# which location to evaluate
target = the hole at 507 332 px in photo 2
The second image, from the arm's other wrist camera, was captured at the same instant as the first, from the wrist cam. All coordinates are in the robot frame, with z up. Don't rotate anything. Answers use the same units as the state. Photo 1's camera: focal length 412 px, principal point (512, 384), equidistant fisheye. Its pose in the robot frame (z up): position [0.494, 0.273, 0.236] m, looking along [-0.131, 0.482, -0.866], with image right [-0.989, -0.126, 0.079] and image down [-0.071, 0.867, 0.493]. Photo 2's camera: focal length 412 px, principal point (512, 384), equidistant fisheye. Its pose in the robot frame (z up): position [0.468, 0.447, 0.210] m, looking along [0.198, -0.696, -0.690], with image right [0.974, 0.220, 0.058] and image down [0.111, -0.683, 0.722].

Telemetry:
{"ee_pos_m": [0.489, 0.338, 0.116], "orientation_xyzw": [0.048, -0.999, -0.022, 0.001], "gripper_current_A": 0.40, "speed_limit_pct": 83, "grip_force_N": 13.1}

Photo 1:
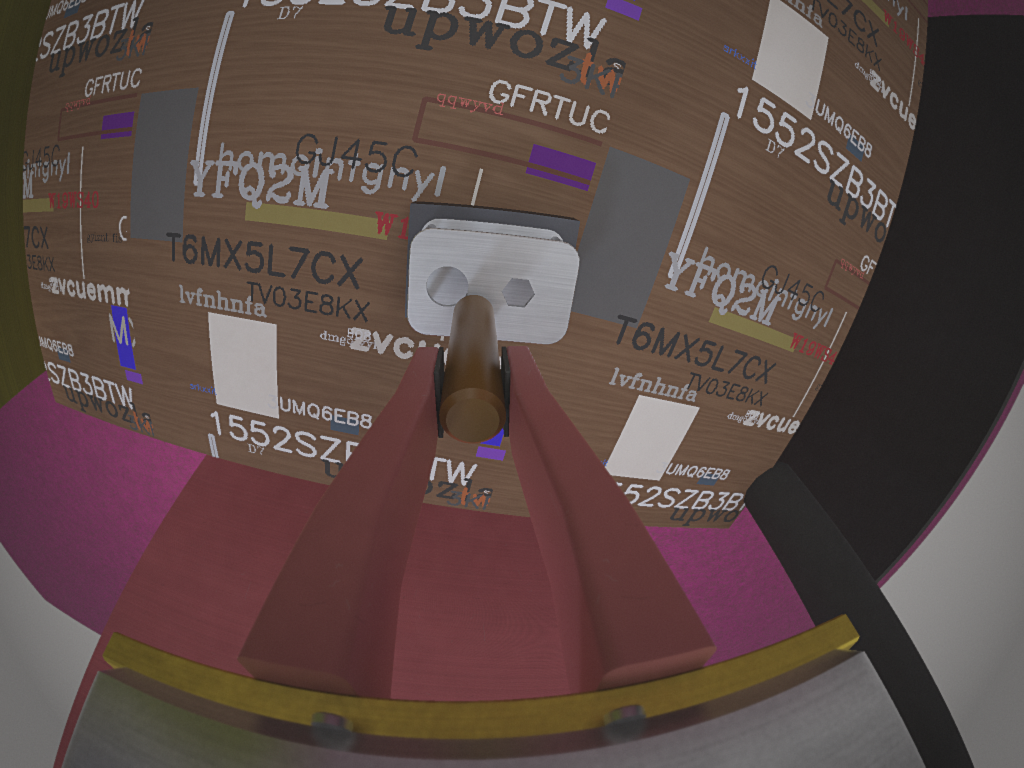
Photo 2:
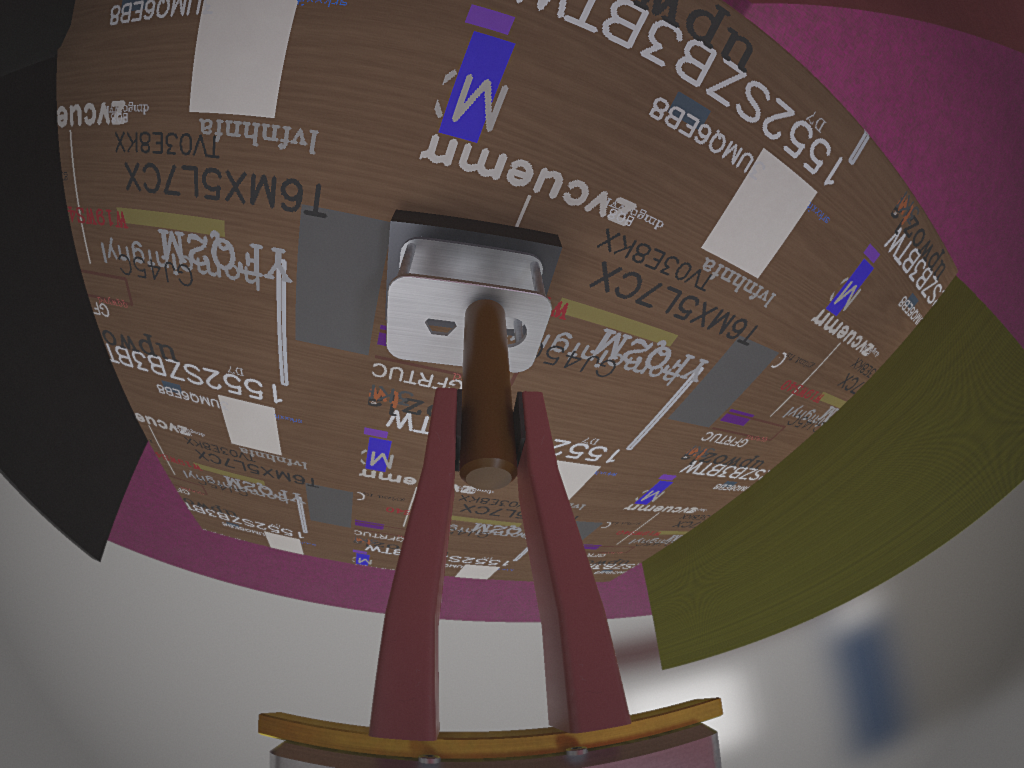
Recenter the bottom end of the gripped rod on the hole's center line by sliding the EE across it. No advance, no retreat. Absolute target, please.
[0.502, 0.327, 0.116]
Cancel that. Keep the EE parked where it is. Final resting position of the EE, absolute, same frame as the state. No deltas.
[0.489, 0.338, 0.116]
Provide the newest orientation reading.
[0.048, -0.999, -0.022, 0.001]
